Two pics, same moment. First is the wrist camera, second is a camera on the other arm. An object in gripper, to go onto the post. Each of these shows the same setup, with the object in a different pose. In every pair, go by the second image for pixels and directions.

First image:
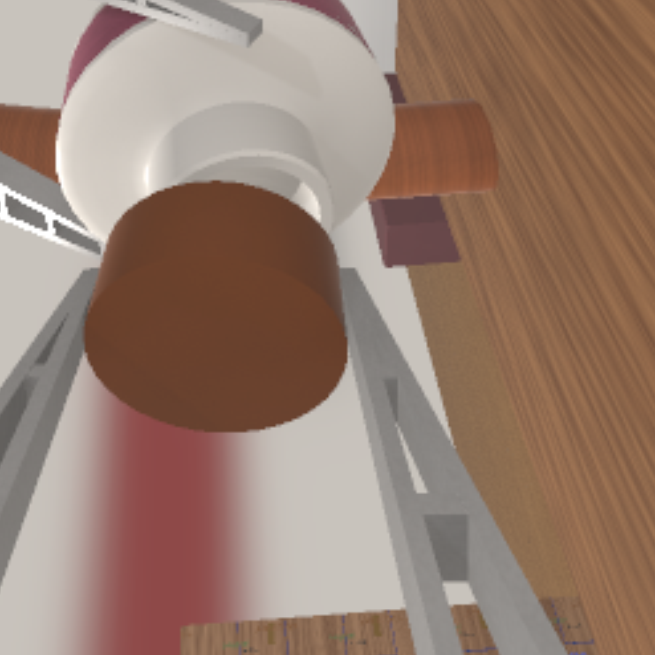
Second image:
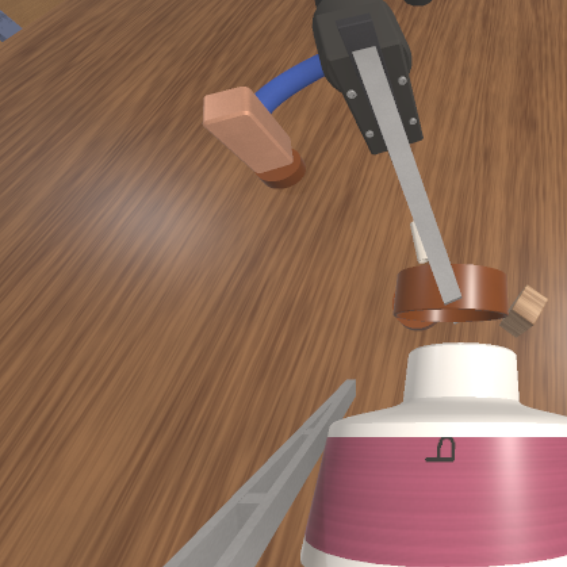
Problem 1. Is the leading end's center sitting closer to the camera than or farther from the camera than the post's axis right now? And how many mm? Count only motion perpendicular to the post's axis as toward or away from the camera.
closer, 6.4 mm
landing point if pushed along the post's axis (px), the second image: (449, 351)

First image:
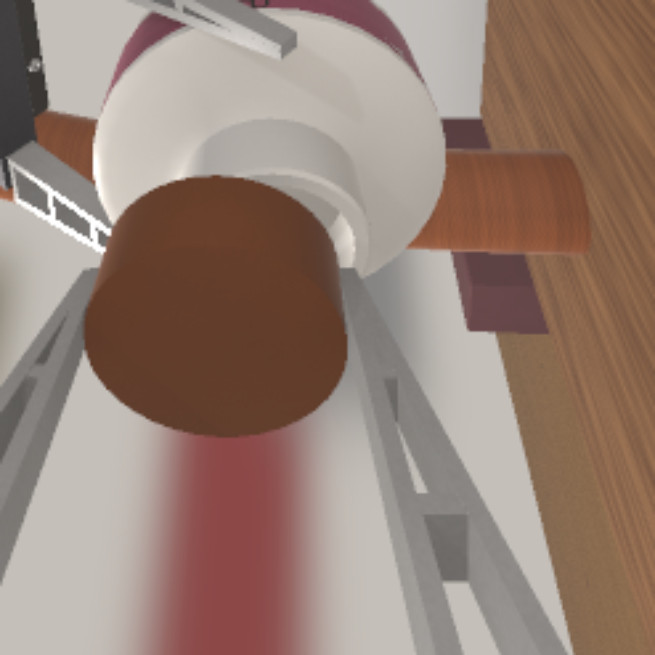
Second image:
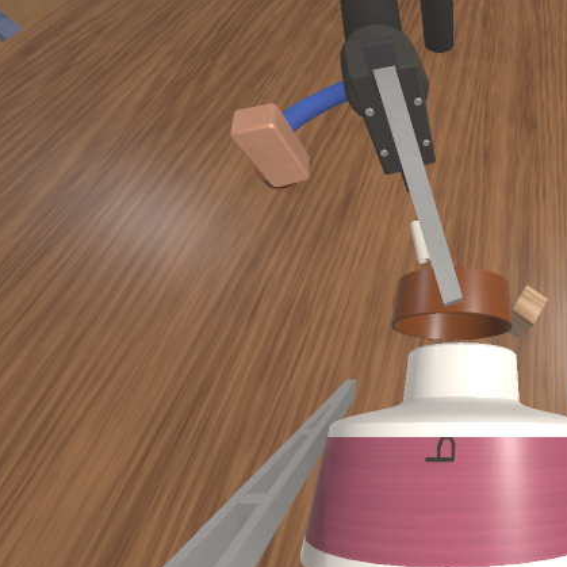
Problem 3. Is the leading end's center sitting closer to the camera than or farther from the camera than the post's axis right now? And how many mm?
closer, 10.8 mm
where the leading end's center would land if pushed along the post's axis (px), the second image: (451, 348)

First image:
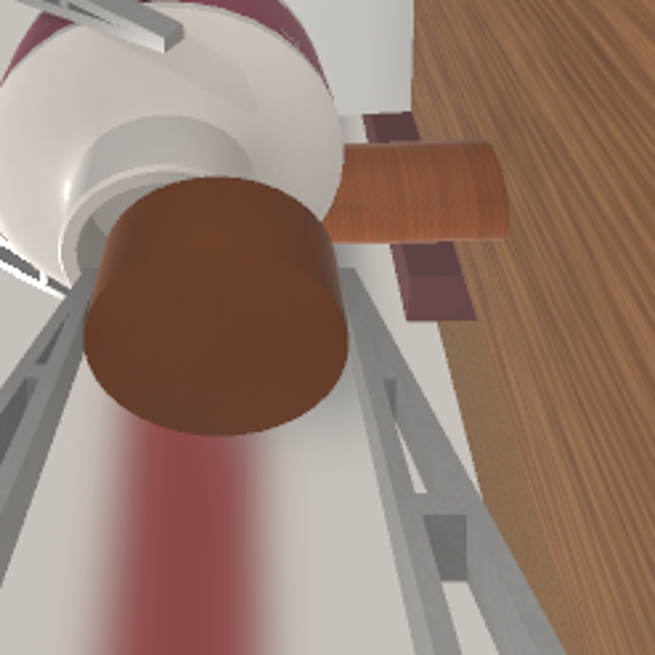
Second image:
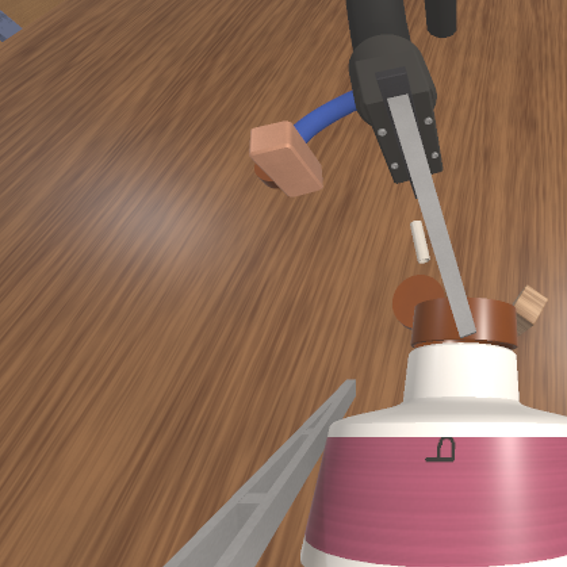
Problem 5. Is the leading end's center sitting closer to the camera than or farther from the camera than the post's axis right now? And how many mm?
farther, 12.1 mm
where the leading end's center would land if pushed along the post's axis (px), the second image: (464, 360)
